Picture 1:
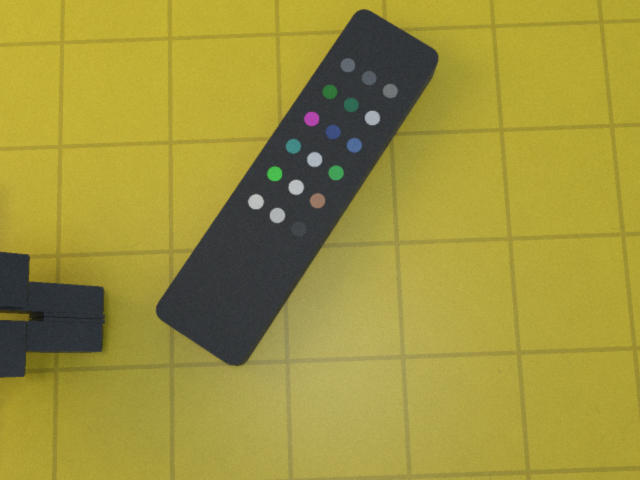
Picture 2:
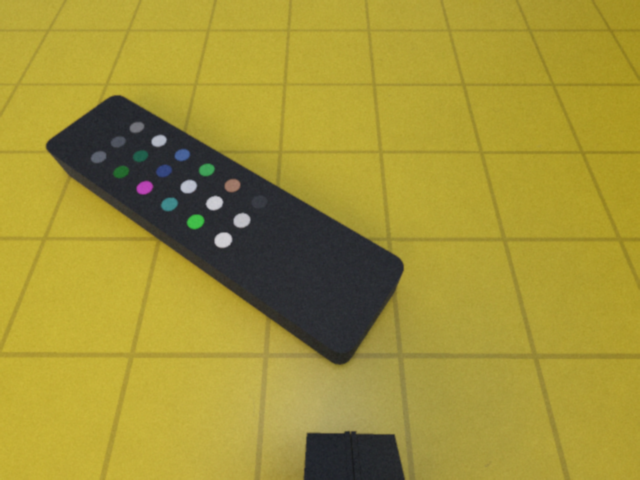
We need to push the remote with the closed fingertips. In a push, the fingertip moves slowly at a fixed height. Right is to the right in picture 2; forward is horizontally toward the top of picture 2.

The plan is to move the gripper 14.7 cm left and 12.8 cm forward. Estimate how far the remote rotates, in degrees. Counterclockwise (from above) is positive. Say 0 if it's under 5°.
0

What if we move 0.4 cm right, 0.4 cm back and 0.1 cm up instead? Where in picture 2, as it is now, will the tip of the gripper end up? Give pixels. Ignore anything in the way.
(360, 458)
